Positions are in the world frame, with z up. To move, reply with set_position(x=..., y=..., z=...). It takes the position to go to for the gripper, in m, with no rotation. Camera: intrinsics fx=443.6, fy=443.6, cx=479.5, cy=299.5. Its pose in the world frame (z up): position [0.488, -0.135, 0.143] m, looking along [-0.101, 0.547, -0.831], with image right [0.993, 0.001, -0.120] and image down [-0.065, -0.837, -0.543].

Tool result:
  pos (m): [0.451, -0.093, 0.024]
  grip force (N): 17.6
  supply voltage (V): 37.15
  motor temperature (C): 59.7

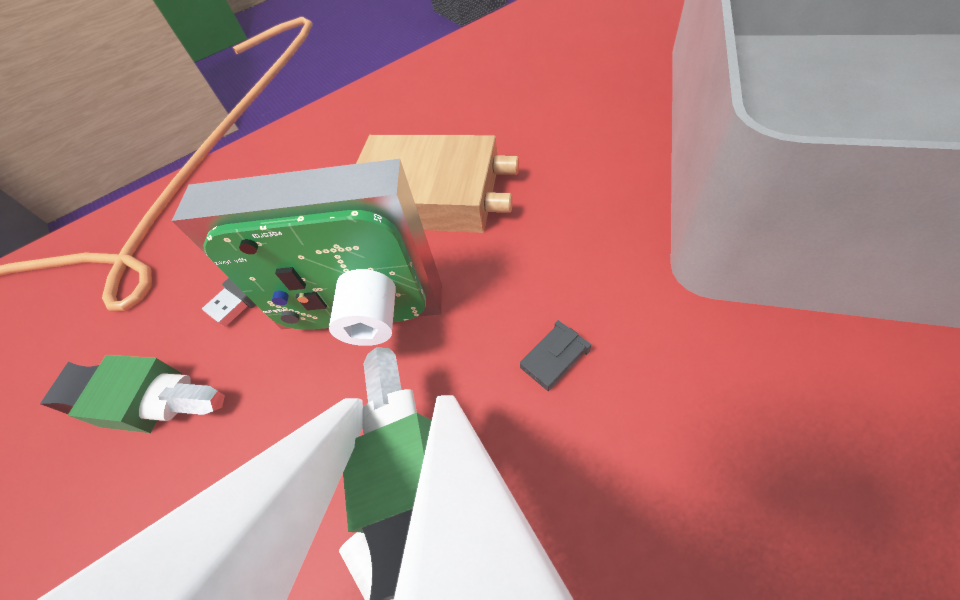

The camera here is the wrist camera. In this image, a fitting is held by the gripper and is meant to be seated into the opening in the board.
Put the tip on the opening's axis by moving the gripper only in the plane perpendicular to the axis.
set_position(x=0.445, y=-0.093, z=0.026)
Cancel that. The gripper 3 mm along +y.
set_position(x=0.451, y=-0.090, z=0.024)
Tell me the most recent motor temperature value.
59.7 C
